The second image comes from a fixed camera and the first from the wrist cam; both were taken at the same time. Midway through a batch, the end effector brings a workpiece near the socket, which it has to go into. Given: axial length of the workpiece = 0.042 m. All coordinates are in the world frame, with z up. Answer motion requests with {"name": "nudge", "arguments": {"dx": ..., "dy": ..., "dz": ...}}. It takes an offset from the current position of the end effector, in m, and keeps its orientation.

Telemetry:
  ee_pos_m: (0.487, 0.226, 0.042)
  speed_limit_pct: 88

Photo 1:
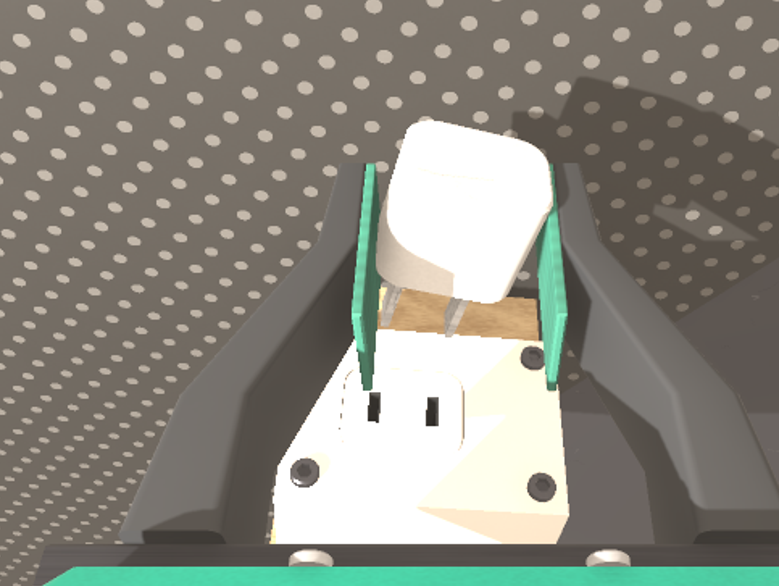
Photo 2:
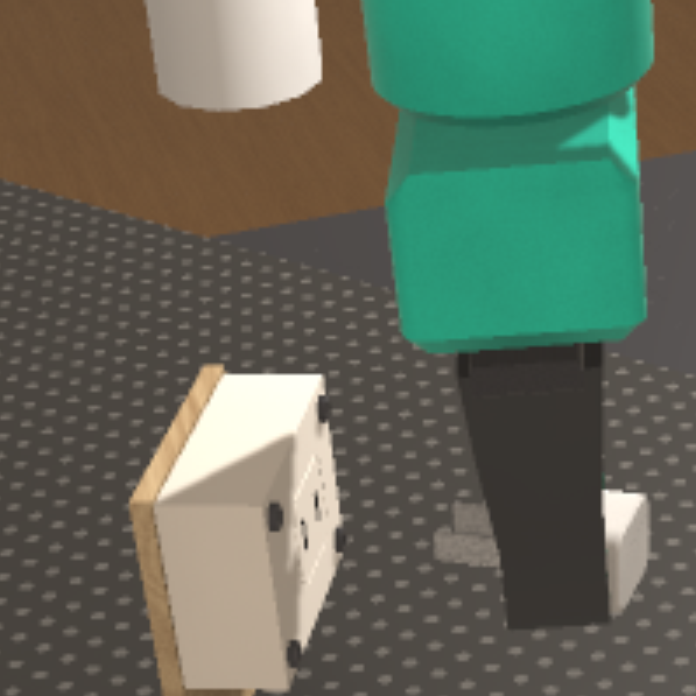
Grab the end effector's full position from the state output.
(0.487, 0.226, 0.042)
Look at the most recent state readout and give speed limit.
88%
